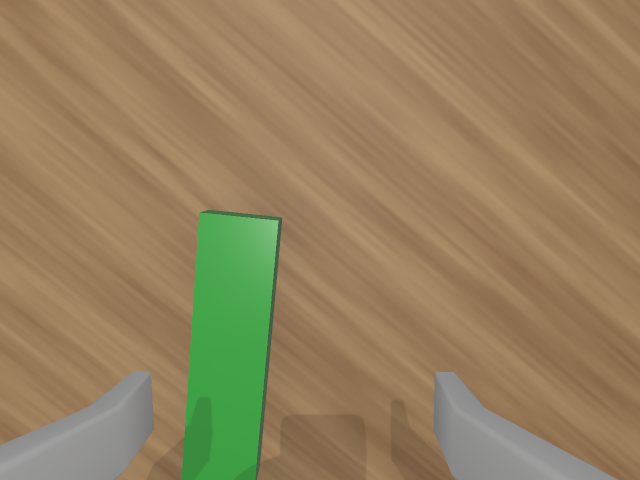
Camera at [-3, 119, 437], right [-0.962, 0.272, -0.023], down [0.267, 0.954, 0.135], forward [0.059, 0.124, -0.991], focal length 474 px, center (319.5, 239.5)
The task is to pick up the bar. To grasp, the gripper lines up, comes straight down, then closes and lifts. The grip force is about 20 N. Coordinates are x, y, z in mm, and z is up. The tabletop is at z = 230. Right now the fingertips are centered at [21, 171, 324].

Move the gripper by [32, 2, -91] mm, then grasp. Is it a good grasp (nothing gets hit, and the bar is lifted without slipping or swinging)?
Yes.

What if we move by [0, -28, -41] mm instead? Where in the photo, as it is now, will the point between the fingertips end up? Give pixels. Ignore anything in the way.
[278, 265]

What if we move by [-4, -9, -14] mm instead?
[298, 345]
